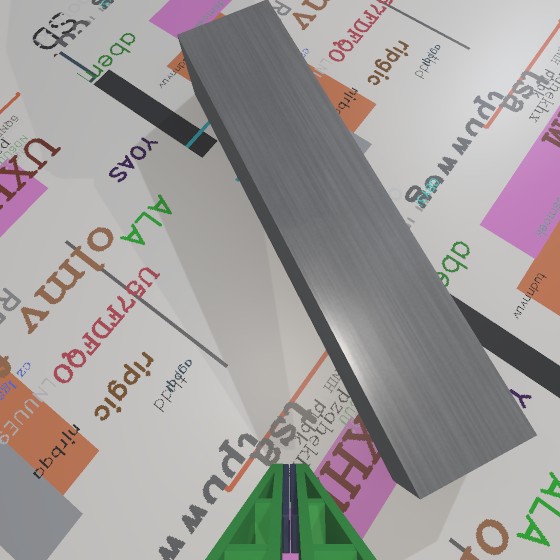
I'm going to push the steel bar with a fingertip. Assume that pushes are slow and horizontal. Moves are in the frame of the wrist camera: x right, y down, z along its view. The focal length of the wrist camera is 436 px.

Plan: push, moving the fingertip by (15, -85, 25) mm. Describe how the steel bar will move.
It slides, and turns counterclockwise by about 15° (seen from above).

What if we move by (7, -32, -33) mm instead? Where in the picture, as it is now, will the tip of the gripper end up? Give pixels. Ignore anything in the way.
(322, 406)

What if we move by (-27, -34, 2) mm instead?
(204, 368)
